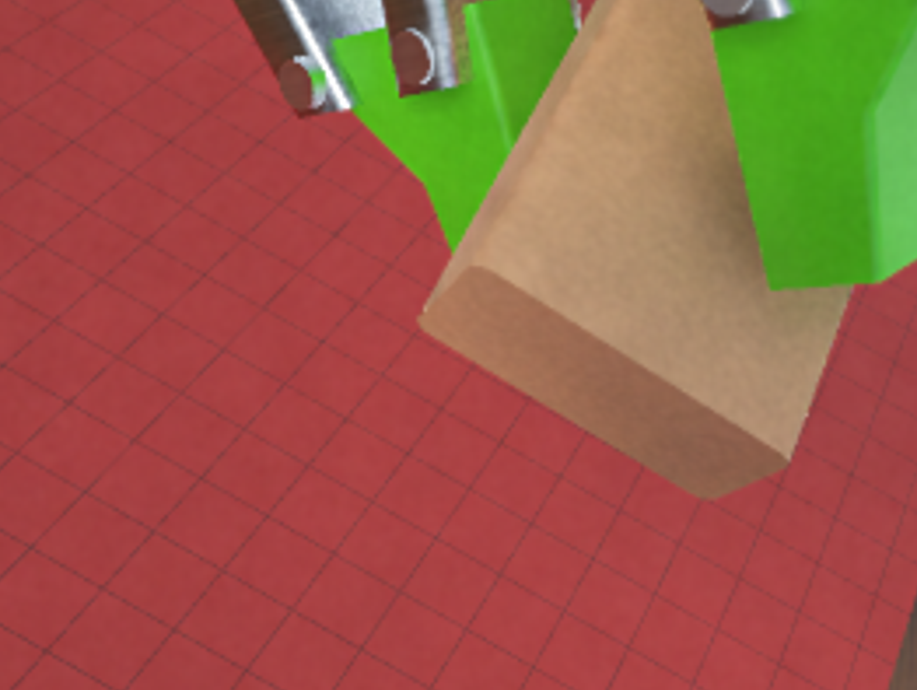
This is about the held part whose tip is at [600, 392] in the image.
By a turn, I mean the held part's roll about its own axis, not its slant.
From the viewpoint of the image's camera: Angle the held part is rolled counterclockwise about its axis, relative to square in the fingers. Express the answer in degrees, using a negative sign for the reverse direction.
27
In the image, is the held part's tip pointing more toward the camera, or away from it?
Toward
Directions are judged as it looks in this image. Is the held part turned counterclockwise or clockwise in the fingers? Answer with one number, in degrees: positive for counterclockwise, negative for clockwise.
27
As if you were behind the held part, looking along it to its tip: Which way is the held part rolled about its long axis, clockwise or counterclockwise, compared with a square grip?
Clockwise
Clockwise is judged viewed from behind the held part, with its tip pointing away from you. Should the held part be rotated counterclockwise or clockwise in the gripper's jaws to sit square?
Counterclockwise
